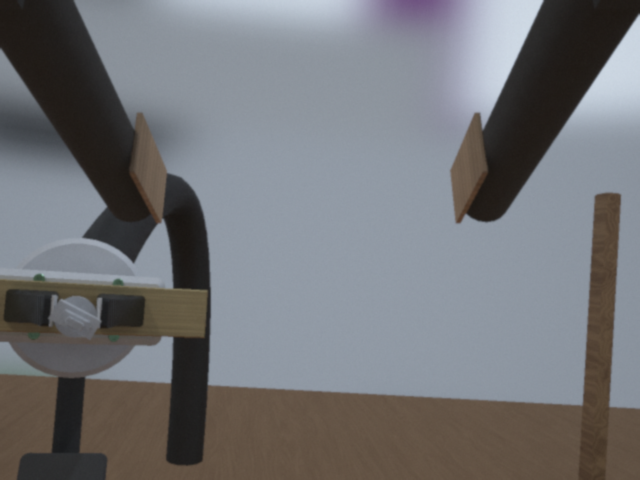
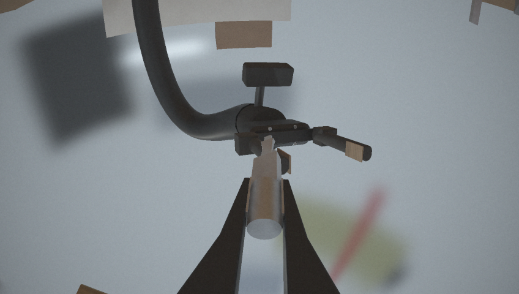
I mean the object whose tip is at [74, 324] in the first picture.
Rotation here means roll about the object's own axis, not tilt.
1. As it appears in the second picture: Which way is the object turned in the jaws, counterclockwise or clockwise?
Counterclockwise

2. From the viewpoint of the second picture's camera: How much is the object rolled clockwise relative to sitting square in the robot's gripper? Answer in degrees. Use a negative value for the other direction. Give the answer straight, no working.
-26
